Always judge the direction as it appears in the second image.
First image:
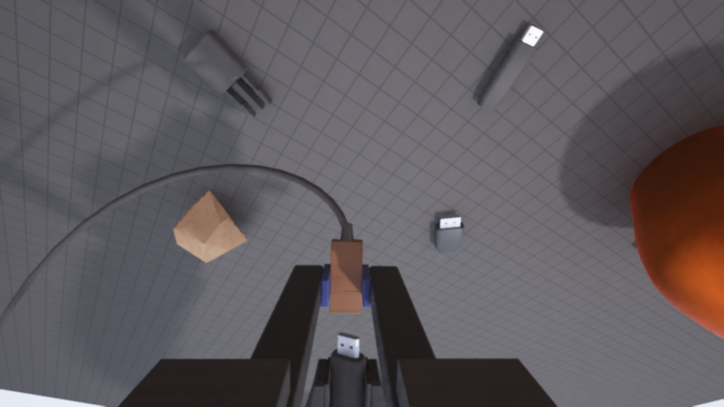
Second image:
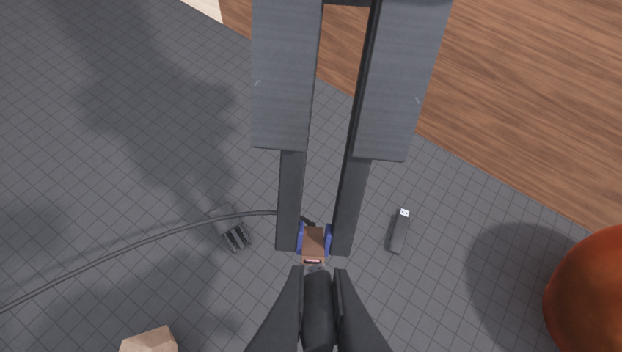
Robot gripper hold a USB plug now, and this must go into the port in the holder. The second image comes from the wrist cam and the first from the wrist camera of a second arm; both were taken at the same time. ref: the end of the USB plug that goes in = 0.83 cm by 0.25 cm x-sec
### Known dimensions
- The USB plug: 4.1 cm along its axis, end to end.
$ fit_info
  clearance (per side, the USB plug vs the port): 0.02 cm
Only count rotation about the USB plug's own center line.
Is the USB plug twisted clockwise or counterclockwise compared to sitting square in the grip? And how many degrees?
counterclockwise, 28.1°
